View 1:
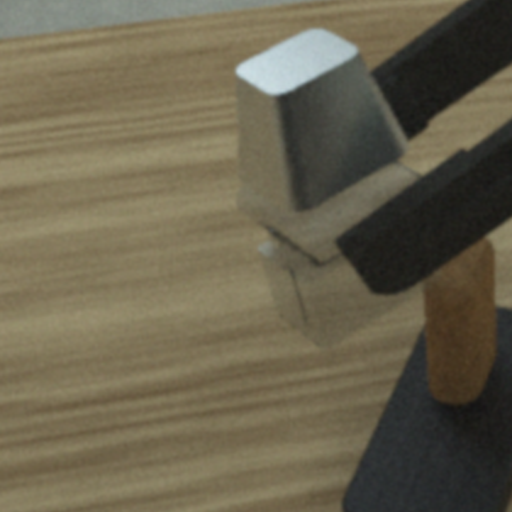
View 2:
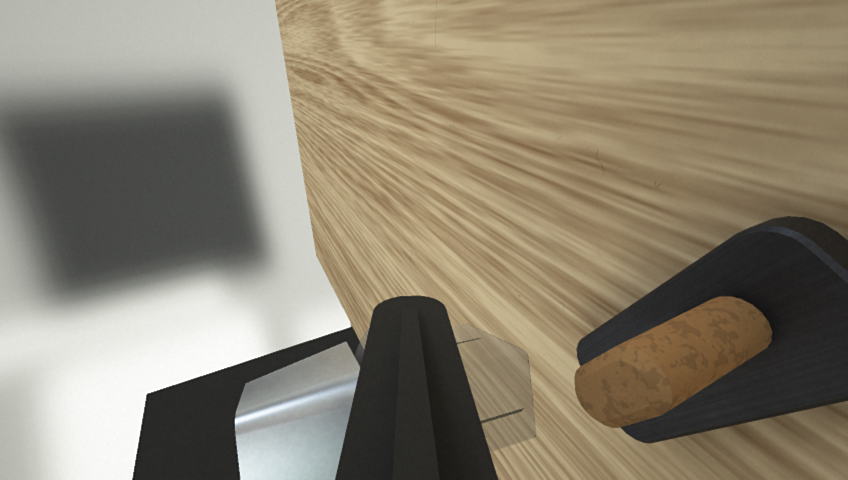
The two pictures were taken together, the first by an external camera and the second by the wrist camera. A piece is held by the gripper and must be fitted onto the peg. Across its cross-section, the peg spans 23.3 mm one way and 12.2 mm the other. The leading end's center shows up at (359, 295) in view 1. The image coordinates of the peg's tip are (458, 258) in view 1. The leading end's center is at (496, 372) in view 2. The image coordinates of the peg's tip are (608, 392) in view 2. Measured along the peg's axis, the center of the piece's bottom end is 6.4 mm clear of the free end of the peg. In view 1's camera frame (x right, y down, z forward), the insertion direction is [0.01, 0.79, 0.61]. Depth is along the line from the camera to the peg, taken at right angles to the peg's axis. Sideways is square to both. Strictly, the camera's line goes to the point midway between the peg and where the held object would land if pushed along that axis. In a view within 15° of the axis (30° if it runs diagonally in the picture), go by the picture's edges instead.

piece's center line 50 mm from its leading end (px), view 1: (304, 87)
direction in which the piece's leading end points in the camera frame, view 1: [0.15, 0.81, 0.57]
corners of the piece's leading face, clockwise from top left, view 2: (465, 322), (528, 351), (537, 439), (472, 387)
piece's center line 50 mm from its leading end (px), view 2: (277, 427)
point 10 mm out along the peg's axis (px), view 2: (568, 414)
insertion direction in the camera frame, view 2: [0.89, -0.22, 0.40]
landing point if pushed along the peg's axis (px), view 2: (517, 362)
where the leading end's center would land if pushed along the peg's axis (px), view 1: (361, 319)
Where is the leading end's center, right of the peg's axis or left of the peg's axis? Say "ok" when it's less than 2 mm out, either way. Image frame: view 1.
left
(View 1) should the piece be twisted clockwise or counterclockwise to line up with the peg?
counterclockwise
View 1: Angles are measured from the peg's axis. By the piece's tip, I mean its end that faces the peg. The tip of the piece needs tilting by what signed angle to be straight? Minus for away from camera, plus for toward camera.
-3°
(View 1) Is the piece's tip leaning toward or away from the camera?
It's leaning toward the camera.
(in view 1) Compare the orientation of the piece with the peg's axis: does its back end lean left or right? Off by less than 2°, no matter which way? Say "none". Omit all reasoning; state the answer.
left
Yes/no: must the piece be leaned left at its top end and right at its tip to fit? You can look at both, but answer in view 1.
no
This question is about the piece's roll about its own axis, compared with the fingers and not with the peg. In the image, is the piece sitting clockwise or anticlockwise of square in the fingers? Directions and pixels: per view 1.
anticlockwise
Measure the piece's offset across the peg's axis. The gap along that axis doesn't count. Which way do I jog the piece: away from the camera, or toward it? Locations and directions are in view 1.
away
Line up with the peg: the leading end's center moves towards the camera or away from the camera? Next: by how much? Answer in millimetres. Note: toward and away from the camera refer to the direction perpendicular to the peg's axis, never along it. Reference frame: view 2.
towards, 24.1 mm
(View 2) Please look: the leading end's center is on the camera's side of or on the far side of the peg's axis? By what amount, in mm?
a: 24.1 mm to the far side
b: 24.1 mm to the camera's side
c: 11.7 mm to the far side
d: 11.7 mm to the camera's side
a
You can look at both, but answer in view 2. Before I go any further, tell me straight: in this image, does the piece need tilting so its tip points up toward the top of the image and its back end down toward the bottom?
Yes
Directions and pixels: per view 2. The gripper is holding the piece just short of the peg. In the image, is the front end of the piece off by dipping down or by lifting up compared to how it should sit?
down
